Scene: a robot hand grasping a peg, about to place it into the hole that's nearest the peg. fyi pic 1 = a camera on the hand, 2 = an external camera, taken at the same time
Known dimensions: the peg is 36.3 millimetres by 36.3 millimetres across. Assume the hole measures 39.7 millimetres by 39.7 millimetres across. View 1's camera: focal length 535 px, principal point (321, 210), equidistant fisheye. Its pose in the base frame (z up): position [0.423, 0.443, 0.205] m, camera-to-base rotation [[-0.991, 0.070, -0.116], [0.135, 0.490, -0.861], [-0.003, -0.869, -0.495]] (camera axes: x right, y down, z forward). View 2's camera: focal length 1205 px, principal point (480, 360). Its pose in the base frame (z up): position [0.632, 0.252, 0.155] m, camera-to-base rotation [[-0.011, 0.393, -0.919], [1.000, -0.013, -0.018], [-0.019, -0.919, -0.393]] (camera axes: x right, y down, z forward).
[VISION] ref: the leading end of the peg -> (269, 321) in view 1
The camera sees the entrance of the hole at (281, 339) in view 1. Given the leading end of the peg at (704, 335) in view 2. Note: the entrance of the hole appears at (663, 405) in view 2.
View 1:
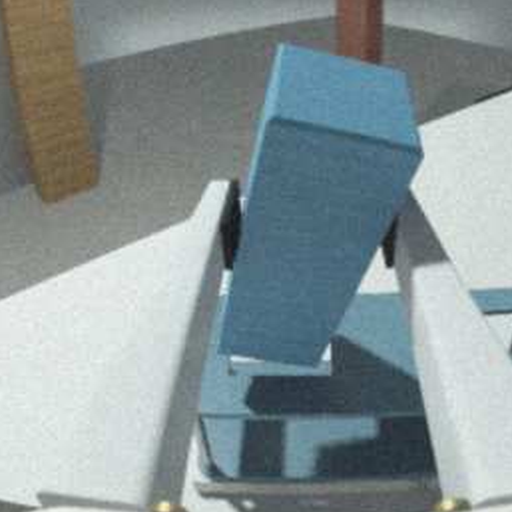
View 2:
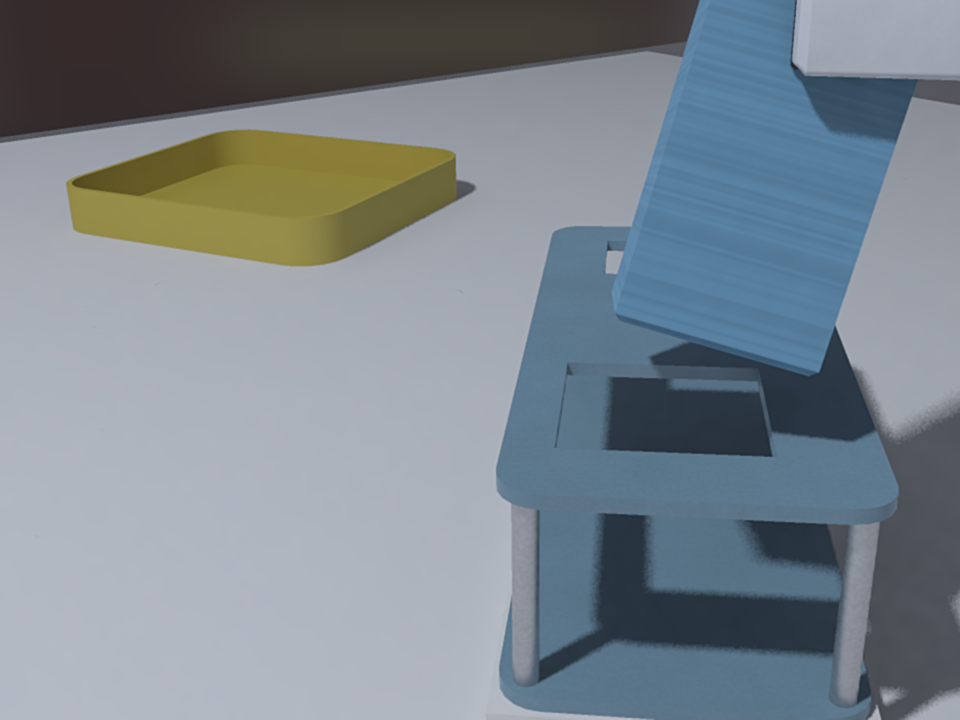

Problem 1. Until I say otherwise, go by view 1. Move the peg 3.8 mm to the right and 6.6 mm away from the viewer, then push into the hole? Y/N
No. Tilt the peg's back end 13° to the left and 17° away from the viewer, pivoting on its lower end. Then make that move, and slide it straight in.
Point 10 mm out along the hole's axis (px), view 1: (279, 321)
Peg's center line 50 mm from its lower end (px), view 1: (298, 234)
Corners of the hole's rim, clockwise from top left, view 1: (237, 308), (328, 307), (331, 374), (227, 374)
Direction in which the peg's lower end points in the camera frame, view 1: [-0.25, 0.69, 0.68]
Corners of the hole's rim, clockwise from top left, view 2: (567, 362), (758, 368), (777, 457), (554, 448)
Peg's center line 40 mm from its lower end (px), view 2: (771, 125)
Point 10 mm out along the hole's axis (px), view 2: (665, 358)
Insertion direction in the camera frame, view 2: [0.02, 0.92, 0.39]
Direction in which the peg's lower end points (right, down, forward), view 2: [-0.27, 0.95, 0.17]
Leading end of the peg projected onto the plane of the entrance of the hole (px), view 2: (700, 413)
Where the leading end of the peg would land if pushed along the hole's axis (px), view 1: (272, 351)
